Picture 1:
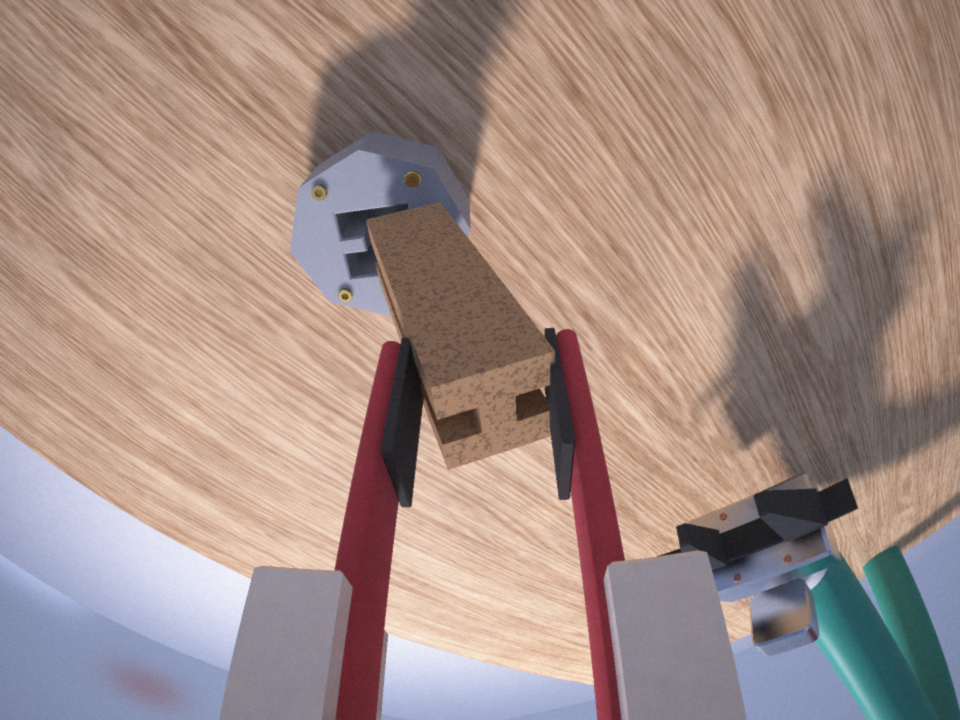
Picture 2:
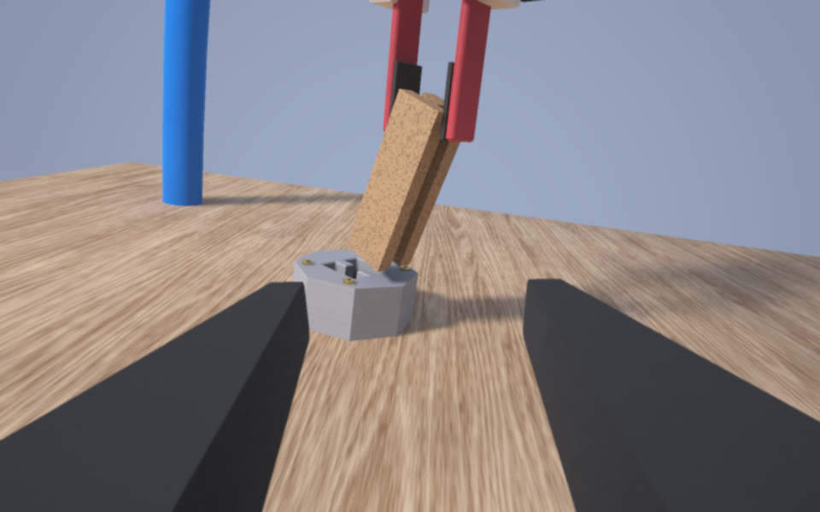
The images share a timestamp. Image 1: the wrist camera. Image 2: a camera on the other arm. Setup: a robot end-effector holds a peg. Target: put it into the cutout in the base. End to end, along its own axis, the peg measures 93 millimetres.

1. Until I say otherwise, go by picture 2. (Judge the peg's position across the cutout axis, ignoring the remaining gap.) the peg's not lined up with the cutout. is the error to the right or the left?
to the right
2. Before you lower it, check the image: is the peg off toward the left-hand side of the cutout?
No
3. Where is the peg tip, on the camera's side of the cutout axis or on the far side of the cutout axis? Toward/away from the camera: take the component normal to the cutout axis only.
Camera's side
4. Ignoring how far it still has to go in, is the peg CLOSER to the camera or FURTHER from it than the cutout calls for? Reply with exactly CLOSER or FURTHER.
CLOSER
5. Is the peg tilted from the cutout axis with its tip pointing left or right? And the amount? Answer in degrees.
12 degrees left
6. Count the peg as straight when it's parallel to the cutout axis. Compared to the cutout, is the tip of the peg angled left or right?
Left.
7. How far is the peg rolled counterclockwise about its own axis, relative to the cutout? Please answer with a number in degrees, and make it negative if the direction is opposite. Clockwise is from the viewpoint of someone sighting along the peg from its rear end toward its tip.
0
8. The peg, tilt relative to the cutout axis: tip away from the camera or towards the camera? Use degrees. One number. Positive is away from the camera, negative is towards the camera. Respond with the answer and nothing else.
13
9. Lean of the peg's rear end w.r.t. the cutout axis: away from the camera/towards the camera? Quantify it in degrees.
13 degrees towards
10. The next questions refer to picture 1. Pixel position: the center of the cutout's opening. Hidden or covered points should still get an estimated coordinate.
[377, 242]
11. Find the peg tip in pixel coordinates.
[409, 244]
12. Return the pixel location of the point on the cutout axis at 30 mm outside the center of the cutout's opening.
[364, 280]
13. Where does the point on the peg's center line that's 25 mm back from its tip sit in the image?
[425, 274]
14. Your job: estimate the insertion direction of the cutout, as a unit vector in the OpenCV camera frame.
[-0.02, -0.63, 0.78]
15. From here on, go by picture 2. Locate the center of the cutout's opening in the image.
[355, 267]
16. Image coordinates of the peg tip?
[378, 254]
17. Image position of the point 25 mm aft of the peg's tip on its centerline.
[392, 218]
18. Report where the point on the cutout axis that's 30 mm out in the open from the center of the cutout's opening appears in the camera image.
[360, 218]
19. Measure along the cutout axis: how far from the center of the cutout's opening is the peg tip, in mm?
12 mm
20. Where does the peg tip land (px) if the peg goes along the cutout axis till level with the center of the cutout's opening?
[376, 273]
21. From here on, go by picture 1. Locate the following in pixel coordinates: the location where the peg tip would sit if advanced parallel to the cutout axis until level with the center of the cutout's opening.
[412, 231]
